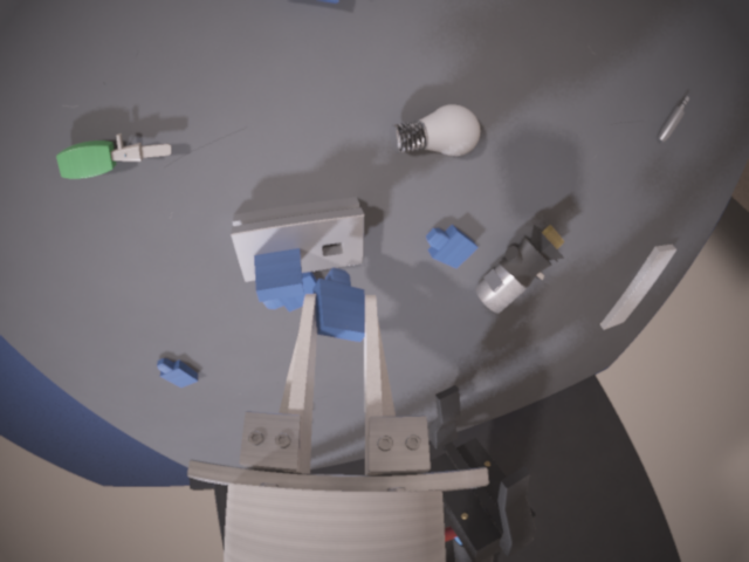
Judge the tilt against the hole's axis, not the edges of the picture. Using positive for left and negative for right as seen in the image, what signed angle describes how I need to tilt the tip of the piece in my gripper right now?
8°
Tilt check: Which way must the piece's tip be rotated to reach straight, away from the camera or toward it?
The tip must be rotated 5° away from the camera.
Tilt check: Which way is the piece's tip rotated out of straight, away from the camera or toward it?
The tip is rotated 5° toward the camera.
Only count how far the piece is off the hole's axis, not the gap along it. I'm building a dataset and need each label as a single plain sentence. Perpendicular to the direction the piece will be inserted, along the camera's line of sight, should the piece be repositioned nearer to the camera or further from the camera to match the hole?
It should be repositioned nearer to the camera.
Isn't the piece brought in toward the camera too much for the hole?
No
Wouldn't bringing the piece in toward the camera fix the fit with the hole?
Yes
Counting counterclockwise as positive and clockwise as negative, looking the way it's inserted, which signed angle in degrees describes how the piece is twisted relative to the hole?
-27°
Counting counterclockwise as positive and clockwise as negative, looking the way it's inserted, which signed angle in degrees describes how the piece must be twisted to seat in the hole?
27°
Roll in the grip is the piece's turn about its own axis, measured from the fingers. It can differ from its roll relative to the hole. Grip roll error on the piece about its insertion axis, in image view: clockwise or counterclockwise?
clockwise
